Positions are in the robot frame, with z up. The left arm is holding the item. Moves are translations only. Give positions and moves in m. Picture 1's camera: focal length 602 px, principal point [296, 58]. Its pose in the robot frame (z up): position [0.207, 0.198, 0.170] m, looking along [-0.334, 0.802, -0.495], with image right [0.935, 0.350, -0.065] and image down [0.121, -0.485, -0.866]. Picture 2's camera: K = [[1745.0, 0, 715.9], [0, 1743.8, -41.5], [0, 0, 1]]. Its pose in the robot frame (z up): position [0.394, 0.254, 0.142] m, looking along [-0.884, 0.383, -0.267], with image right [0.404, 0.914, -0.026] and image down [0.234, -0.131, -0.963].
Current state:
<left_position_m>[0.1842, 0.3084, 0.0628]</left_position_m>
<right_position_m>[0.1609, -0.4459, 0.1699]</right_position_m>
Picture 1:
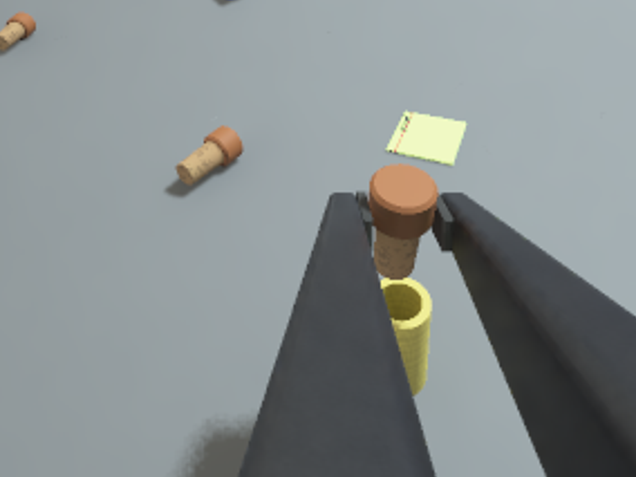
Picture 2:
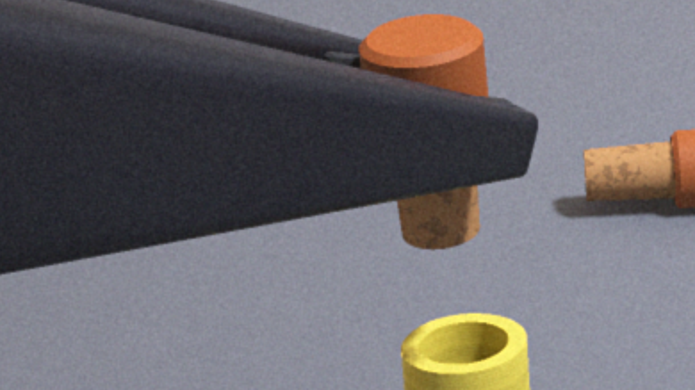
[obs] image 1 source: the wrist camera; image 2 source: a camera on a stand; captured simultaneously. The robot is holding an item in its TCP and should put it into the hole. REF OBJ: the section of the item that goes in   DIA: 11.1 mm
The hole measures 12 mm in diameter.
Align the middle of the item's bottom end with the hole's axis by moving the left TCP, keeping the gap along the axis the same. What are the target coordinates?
[0.1858, 0.3100, 0.0628]

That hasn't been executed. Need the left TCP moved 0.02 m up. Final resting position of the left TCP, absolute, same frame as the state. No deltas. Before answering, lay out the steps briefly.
Now at [0.1842, 0.3084, 0.0628]
Move by [0.0000, 0.0000, 0.0200]
x: 0.1842 + 0.0000 = 0.1842
y: 0.3084 + 0.0000 = 0.3084
z: 0.0628 + 0.0200 = 0.0828
Final answer: [0.1842, 0.3084, 0.0828]
